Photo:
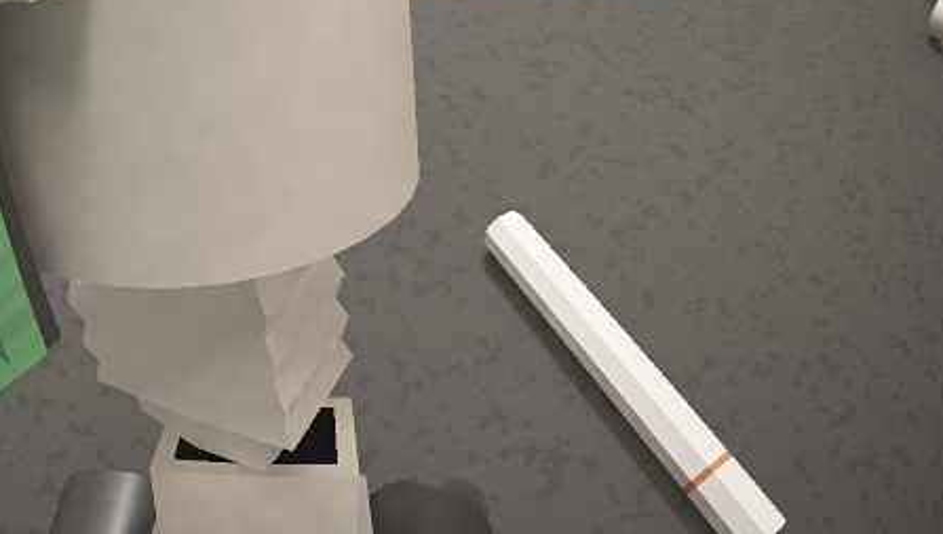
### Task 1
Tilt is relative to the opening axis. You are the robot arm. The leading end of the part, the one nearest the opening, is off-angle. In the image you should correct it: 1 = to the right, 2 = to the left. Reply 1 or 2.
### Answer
2
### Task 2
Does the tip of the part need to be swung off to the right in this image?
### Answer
No.
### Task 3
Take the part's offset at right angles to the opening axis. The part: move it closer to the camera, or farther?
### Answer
Farther
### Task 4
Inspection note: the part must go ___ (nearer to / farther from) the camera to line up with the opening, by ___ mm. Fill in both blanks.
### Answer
Farther from, 1.7 mm
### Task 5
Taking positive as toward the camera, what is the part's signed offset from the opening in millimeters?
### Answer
+1.7 mm
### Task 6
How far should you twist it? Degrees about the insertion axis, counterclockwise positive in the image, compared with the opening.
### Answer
+26
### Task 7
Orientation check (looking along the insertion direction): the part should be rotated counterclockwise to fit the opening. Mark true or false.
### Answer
True
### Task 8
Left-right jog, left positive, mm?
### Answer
-1.1 mm
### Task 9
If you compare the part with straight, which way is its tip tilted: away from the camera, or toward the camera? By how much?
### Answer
Away from the camera, 12 degrees
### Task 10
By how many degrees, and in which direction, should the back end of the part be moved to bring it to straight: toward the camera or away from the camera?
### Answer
12°, away from the camera
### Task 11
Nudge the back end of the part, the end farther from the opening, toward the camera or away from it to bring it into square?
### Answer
Away from it
